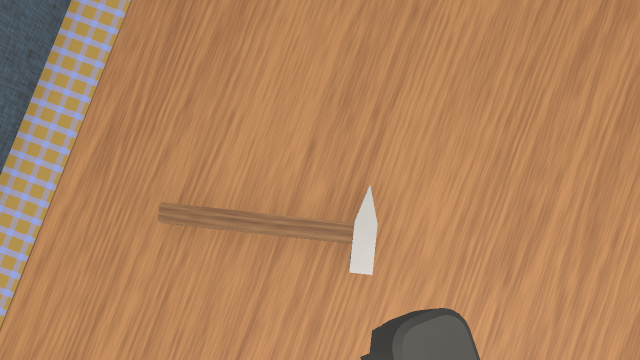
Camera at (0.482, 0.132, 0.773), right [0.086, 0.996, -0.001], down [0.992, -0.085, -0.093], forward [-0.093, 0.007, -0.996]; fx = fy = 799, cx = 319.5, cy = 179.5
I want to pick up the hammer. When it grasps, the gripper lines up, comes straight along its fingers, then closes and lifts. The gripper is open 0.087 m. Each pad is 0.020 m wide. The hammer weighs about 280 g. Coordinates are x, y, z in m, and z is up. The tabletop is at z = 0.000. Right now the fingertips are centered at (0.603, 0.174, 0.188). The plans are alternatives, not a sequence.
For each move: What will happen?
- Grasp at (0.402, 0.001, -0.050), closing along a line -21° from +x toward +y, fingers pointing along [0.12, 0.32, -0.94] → A finger hits the table on the way in.
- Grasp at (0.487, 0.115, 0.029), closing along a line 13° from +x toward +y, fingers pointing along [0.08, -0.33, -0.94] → The fingers miss it, and close on air.
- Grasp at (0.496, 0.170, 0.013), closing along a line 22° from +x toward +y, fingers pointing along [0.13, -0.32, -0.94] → A finger hits the hammer on the way in.
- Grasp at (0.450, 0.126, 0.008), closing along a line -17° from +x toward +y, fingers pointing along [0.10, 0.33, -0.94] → It's held firmly, and lifts cleanly.
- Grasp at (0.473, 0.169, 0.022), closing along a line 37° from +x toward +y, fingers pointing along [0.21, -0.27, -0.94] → It slips out of the fingers as they lift.
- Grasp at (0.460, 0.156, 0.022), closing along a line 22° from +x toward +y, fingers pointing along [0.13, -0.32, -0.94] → A finger hits the hammer on the way in.
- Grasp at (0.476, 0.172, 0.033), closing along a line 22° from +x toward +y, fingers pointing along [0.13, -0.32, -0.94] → The fingers miss it, and close on air.
